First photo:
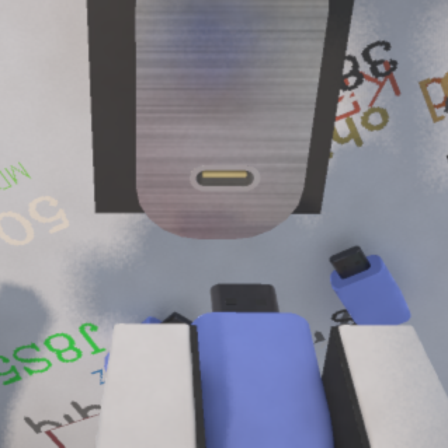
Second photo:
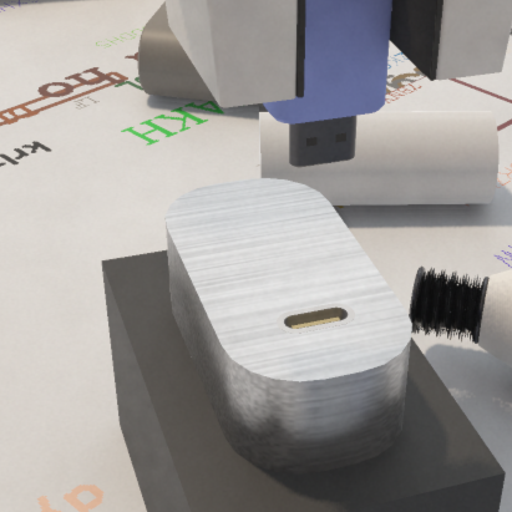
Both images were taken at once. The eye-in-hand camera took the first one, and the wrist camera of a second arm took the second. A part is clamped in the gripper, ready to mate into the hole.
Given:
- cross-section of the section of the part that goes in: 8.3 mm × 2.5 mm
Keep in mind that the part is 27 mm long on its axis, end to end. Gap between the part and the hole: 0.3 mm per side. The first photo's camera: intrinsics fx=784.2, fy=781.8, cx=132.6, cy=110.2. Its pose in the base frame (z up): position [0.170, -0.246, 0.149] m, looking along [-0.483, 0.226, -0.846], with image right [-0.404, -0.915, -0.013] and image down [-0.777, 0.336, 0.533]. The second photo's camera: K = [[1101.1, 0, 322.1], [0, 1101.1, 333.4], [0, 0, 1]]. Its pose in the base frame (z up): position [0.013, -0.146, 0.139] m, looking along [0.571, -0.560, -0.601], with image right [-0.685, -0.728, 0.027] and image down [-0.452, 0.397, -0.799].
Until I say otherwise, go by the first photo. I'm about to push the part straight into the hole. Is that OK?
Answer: Yes. It's lined up and straight, so push it straight in.

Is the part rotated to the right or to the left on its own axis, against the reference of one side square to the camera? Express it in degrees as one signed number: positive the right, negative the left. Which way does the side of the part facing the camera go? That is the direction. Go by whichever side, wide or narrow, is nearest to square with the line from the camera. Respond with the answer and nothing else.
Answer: +10

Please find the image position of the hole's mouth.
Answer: [224, 178]

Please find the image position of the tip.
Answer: [242, 289]

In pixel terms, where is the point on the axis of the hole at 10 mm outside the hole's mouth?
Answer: [231, 220]

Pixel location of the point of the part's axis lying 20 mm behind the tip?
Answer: [262, 426]

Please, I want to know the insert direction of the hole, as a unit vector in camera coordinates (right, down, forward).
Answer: [0.01, -0.53, 0.85]

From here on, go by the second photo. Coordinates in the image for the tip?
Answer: [322, 160]

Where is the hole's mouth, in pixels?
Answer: [316, 318]

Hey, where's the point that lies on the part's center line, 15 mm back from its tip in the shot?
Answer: [325, 40]

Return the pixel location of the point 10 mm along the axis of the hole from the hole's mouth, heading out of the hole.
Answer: [317, 254]

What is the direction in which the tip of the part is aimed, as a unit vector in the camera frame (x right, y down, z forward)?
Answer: [-0.03, 0.80, 0.60]

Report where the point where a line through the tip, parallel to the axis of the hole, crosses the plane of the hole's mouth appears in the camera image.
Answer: [317, 317]

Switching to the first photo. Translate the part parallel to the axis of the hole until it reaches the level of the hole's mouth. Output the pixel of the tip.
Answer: [226, 178]
